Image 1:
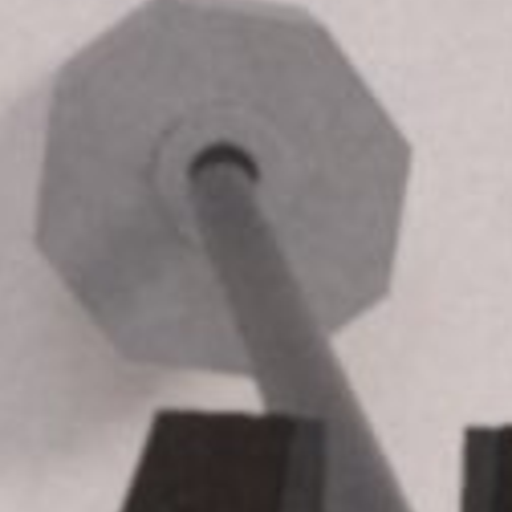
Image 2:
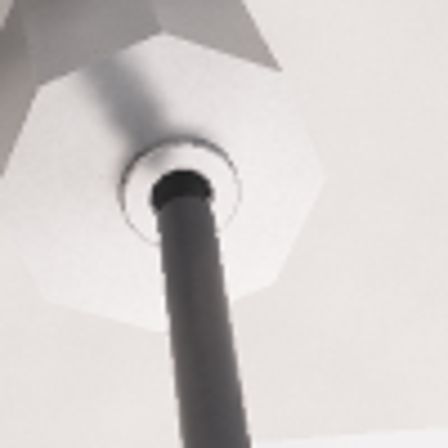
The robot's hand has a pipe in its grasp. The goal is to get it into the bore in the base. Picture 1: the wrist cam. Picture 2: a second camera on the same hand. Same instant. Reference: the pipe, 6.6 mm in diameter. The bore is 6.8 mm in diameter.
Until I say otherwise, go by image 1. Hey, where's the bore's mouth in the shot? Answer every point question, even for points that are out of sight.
(223, 177)
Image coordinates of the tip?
(222, 196)
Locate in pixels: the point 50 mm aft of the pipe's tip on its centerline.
(285, 345)
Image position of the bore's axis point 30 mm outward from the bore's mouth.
(237, 223)
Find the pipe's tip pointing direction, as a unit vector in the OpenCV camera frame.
[-0.18, -0.34, 0.92]
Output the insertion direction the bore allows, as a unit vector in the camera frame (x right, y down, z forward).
[-0.12, -0.25, 0.96]
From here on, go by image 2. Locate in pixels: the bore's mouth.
(181, 197)
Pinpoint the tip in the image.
(186, 221)
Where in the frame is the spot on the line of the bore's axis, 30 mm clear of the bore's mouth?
(228, 323)
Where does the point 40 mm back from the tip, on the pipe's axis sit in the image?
(212, 422)
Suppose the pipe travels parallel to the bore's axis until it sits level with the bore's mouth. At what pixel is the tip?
(175, 192)
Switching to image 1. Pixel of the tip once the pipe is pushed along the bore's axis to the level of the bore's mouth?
(218, 186)
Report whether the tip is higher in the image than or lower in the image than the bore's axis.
Lower
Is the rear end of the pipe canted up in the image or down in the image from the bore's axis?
Down
